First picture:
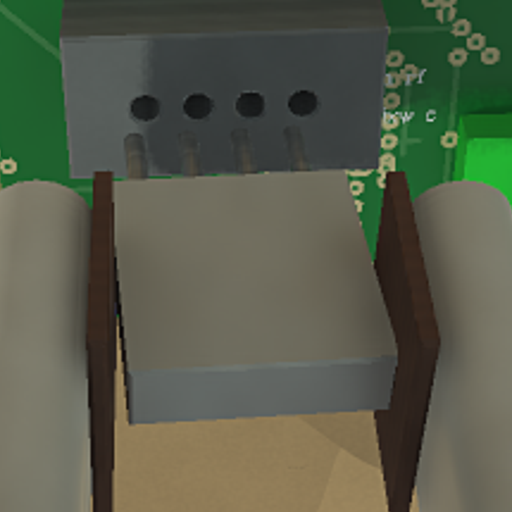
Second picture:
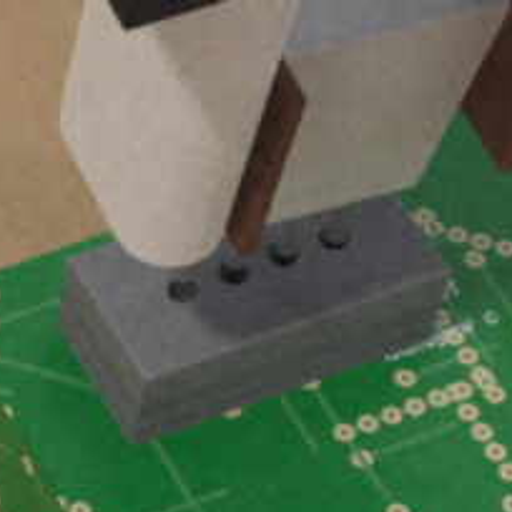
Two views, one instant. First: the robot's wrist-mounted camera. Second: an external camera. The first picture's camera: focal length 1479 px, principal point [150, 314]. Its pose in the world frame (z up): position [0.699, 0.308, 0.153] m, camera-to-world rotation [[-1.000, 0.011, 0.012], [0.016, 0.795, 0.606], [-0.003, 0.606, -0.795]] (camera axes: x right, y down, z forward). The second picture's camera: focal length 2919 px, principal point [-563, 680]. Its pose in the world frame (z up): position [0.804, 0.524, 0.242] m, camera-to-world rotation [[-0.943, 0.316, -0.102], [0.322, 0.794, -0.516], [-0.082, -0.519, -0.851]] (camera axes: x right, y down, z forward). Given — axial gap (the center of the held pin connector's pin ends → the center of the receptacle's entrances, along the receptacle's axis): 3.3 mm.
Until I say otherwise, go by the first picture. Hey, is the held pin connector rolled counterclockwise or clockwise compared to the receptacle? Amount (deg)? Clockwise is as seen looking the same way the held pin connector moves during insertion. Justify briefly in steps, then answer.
Across its tip, its midline runs from [124, 141] to [301, 133]
Matched to the receptacle, that would run from [124, 144] to [301, 130]
So it's rolled about 2° clockwise
So: 2° clockwise
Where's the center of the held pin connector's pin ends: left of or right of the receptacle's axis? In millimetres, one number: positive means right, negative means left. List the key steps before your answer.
Tip at [213, 137], receptacle at [224, 107]
Gap along the axis ≈ 3.3 mm
Pushed straight in, it lands at [212, 120]
Its miss has a component of 12.7 px left
Scale that way ≈ 10.32 px/mm
Offset = 12.7 / 10.32 = 1.2 mm
So: -1.2
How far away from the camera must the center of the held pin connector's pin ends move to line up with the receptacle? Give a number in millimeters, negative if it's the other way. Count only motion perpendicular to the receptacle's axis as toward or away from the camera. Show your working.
The first picture: tip at [213, 137], receptacle at [224, 107]
The second picture: tip at [260, 253], receptacle at [258, 261]
Let g be the gap along the axis, d the offset away from the first picture's camera, and s the offset to the right in the first picture
s ≈ -1.2 mm
In the first picture it looks 2.8 mm out along the axis: 0.49 g + 0.87 d + 0.01 s = 2.8
In the second picture it looks 0.7 mm out along the axis: 0.65 g - 0.57 d + 0.5 s = 0.7
Solving: g = 3.2 mm, d = 1.4 mm
So: -1.4
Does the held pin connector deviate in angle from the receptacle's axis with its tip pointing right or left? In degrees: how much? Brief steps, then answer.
Tip at [213, 137]
30 mm back along its center line: [256, 357]
If it were straight, that would be at [224, 330]
The difference has a component of 29.5 px right
At about 12.5 px/mm, that's 29.5 / 12.5 = 2.4 mm
Its rear end leans asin(2.4 / 30) = 5° that way, so its tip points left
So: 5° left
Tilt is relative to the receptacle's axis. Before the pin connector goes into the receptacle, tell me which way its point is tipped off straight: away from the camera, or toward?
Toward
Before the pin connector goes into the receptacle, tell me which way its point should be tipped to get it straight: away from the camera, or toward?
Away
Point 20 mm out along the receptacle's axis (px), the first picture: [232, 222]
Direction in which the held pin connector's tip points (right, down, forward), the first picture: [-0.08, -0.68, 0.73]
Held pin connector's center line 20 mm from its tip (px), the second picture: [326, 113]
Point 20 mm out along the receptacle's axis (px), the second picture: [295, 112]
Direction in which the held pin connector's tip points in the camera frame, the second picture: [-0.03, 0.46, 0.89]
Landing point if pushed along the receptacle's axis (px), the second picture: [254, 276]
